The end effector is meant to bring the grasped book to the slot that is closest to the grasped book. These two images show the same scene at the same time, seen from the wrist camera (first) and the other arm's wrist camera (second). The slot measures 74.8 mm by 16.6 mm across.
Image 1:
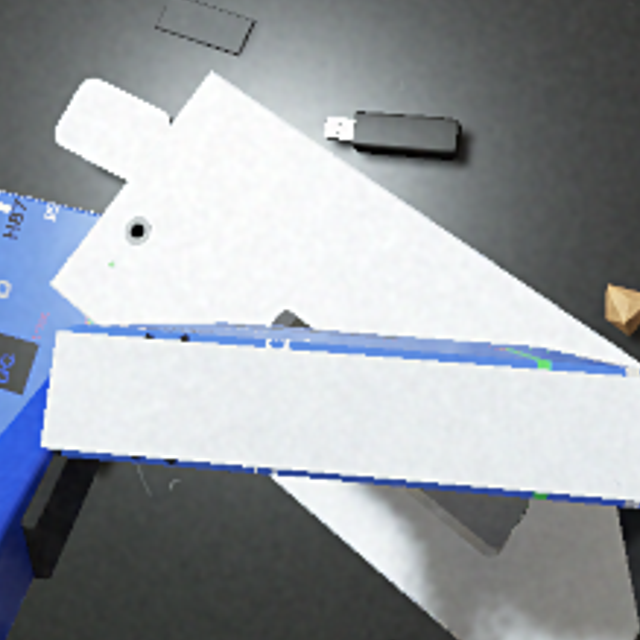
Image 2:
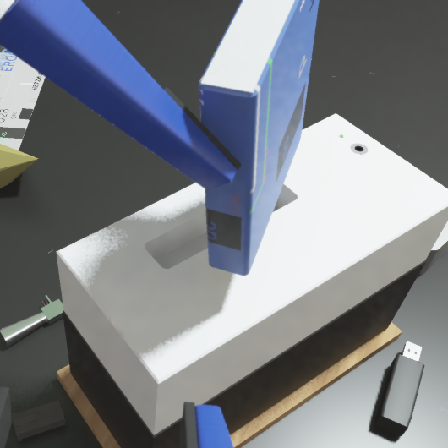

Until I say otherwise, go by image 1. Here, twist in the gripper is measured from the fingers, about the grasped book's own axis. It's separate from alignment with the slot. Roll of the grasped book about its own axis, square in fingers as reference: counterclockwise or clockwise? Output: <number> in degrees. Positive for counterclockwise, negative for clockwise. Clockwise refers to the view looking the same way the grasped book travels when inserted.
0
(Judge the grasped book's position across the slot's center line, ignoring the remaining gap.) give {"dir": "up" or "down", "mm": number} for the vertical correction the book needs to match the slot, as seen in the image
{"dir": "down", "mm": 12.0}
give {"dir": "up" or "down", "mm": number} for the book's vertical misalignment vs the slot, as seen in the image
{"dir": "up", "mm": 12.0}
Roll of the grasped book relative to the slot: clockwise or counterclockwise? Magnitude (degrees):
Counterclockwise, 32 deg
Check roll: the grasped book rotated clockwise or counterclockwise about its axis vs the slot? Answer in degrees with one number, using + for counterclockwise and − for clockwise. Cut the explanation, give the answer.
32
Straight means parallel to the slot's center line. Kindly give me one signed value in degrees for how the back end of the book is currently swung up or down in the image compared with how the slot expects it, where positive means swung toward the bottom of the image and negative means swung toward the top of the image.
+5°
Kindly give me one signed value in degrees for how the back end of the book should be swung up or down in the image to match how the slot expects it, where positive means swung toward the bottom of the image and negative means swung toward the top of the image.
-5°
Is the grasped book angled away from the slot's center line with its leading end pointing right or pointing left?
Left
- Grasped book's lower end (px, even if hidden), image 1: (377, 370)
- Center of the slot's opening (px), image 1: (381, 425)
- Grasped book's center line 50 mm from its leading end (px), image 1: (366, 387)
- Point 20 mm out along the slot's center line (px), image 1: (364, 427)
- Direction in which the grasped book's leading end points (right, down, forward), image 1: [0.06, 0.21, 0.98]
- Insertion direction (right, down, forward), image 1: [0.21, 0.29, 0.93]
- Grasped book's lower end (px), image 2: (257, 198)
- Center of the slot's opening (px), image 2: (223, 220)
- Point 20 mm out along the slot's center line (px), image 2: (229, 187)
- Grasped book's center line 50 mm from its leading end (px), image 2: (262, 107)
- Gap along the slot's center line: 21.1 mm
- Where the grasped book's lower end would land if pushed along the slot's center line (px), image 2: (249, 232)
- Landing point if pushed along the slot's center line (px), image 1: (394, 373)
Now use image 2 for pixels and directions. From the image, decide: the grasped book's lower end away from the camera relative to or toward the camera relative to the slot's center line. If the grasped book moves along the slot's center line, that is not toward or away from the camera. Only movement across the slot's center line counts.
Toward
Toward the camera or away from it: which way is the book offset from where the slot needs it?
Toward
